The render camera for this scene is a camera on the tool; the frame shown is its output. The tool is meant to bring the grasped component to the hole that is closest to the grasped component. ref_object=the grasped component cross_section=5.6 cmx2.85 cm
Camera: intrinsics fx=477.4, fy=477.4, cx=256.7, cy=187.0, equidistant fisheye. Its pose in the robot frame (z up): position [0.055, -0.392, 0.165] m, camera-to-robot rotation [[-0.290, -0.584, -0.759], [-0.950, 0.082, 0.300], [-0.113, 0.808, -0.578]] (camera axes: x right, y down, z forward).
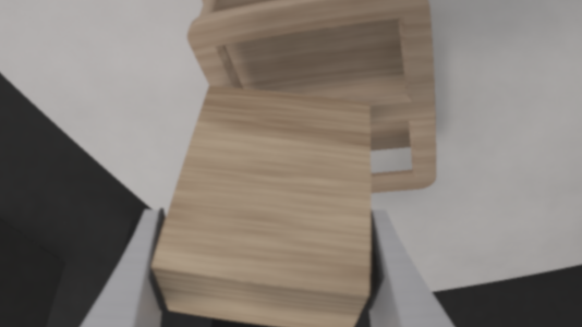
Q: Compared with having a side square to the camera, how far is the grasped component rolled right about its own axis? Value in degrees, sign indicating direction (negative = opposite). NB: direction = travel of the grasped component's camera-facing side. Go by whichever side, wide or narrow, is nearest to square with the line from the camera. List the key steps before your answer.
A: Across its leading end, its midline runs from (211, 114) to (363, 131)
Square to the camera, that would run from (211, 111) to (362, 134)
So it's rolled about 4° left
So: -4

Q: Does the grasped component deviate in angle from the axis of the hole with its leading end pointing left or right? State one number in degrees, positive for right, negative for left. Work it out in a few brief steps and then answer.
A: Leading end at (286, 122)
50 mm back along its center line: (268, 239)
If it were straight, that would be at (274, 242)
The difference has a component of 5.5 px left
At about 3.32 px/mm, that's 5.5 / 3.32 = 1.7 mm
Its tail end leans asin(1.7 / 50) = 2° that way, so its leading end points right
So: 2

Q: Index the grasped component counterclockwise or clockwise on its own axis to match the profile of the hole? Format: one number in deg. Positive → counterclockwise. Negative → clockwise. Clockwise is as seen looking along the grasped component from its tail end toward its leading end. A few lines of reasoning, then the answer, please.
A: Across its leading end, its midline runs from (211, 114) to (363, 131)
Matched to the hole, that would run from (216, 130) to (363, 114)
So it's rolled about 17° clockwise
So: 17

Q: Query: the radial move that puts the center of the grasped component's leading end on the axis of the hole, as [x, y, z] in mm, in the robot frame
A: [9.5, -13.1, 0.0]

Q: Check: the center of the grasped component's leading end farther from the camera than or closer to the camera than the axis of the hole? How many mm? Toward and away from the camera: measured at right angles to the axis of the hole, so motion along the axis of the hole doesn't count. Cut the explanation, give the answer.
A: farther, 12.7 mm

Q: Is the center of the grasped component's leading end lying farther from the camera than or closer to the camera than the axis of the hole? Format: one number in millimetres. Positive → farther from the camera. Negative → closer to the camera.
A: 12.7

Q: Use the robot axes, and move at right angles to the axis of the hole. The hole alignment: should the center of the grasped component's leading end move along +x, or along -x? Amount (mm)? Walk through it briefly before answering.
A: Move right ≈ 10.0 mm, along [-0.27, -0.96, 0.00]
Move farther from the camera ≈ -12.7 mm, along [-0.96, 0.27, 0.00]
x: 10.0 × -0.27 + -12.7 × -0.96 = 9.5 mm
So: +x, 9.5 mm

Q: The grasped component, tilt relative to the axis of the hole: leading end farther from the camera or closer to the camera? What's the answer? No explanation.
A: farther

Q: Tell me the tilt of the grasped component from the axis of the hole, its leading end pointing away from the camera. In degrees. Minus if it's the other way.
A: 2

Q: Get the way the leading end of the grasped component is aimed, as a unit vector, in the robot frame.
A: [-0.04, -0.02, -1.00]

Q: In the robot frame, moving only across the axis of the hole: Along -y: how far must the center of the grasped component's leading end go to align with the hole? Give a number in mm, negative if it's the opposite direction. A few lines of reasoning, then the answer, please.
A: Move right ≈ 10.0 mm, along [-0.27, -0.96, 0.00]
Move farther from the camera ≈ -12.7 mm, along [-0.96, 0.27, 0.00]
y: 10.0 × -0.96 + -12.7 × 0.27 = -13.0 mm
So: 13.0

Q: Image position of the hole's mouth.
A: (318, 73)

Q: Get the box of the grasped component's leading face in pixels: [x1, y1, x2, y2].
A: [208, 85, 369, 156]

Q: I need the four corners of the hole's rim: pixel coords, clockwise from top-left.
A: (221, 49), (398, 23), (407, 98), (251, 116)

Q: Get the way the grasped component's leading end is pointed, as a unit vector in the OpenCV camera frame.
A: [0.15, -0.78, 0.60]

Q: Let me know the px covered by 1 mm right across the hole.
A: 2.7

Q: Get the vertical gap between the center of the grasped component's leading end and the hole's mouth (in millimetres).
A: 14.0 mm

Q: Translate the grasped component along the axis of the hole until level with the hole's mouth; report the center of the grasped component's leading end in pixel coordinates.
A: (289, 96)

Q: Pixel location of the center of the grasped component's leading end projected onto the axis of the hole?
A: (317, 99)

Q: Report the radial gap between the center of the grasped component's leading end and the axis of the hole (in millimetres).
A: 16.2 mm
